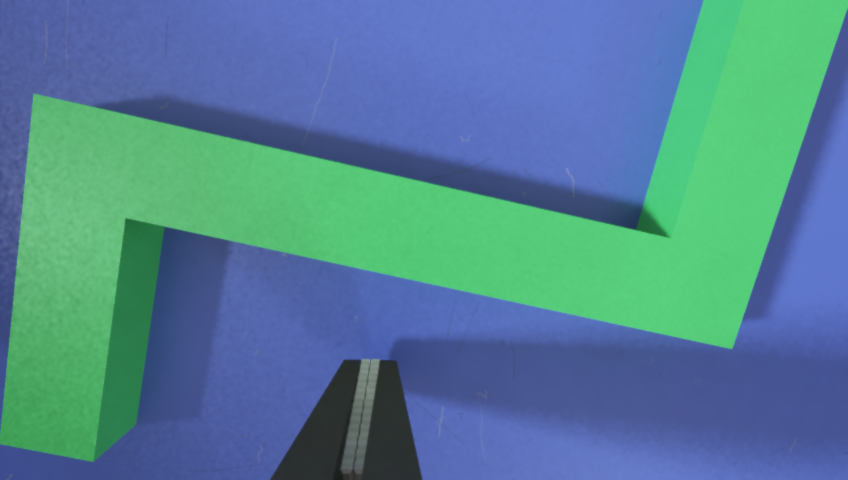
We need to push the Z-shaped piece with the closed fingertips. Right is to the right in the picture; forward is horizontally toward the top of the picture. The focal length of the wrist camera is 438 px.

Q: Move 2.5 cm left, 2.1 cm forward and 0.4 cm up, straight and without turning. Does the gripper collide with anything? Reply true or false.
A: false

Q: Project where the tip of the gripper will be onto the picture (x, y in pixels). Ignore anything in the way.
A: [256, 299]

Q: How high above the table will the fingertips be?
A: 1.1 cm
